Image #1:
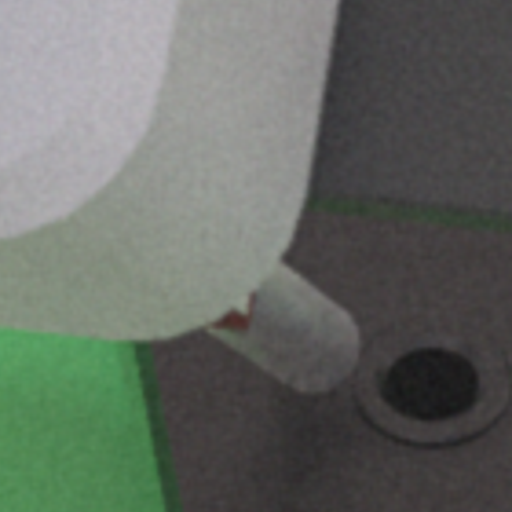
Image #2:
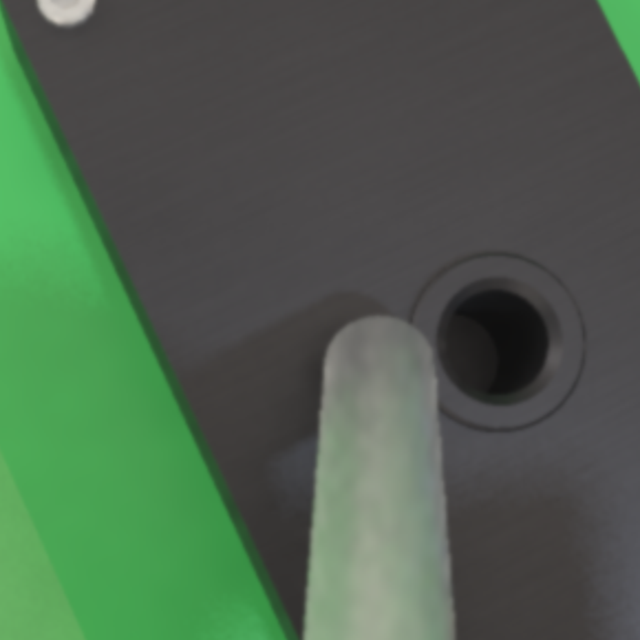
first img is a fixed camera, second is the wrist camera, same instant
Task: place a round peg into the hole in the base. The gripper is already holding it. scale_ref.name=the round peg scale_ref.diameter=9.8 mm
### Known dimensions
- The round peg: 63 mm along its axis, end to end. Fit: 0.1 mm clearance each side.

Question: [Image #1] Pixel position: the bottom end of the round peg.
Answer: (314, 347)

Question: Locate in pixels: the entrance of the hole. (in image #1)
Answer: (432, 377)

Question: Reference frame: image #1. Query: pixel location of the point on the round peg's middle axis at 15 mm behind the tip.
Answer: (274, 317)

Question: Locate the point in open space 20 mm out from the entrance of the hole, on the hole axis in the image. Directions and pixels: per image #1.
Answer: (432, 253)

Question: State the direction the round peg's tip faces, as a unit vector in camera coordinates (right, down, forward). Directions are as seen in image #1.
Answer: [0.25, 0.15, 0.96]

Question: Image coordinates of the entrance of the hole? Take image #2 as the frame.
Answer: (499, 341)

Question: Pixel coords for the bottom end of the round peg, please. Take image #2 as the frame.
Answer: (379, 365)

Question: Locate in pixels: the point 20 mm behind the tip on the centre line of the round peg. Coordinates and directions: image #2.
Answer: (379, 478)

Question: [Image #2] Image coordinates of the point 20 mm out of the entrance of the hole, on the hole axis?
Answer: (553, 318)

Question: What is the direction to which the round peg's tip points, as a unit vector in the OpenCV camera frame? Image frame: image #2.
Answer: [0.00, -0.34, 0.94]

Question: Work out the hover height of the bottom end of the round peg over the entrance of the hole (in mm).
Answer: 4.4

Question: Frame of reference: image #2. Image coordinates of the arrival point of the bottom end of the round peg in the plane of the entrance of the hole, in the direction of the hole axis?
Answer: (372, 369)

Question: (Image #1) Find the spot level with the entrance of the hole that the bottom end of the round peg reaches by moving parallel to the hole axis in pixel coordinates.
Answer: (315, 373)

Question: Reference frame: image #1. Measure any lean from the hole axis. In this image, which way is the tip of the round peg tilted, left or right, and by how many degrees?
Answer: Right, 15 degrees

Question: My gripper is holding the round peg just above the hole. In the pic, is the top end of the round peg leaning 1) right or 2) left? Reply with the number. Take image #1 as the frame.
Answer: 2

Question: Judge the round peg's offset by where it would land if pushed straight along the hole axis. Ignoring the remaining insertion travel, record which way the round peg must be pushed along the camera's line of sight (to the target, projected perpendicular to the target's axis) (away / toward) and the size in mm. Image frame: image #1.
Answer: Toward, 0.7 mm

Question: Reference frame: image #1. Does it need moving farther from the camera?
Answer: No.

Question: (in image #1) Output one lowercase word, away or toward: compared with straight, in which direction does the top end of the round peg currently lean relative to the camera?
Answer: toward

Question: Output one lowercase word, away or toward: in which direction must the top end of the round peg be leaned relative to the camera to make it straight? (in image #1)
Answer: away

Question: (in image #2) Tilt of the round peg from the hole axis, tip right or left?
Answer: right

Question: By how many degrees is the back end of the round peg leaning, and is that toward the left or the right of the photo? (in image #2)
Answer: 7°, toward the left.
